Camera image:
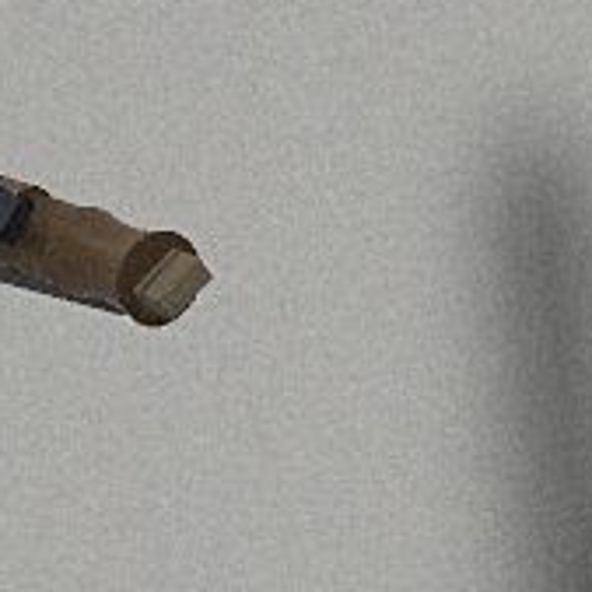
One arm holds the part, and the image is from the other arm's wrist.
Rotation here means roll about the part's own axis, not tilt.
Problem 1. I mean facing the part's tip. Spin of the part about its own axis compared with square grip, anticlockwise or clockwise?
Clockwise

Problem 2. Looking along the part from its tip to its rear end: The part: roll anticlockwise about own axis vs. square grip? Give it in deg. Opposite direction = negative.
-16.4
